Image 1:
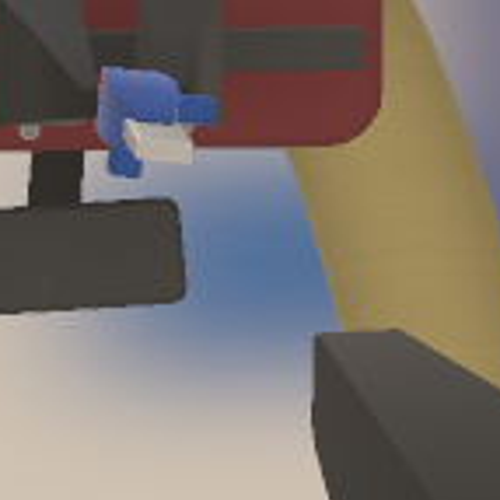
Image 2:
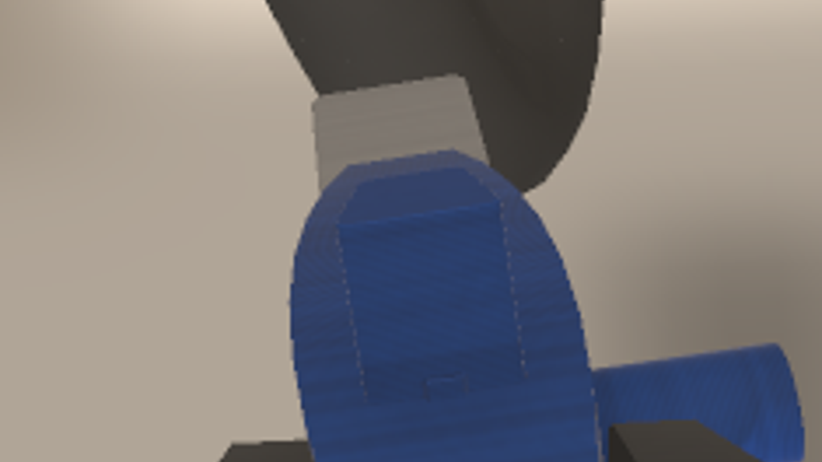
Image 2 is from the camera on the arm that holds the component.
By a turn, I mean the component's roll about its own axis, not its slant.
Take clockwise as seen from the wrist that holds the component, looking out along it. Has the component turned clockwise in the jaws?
no
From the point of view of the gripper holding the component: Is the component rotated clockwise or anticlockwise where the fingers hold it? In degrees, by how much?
anticlockwise, 7°
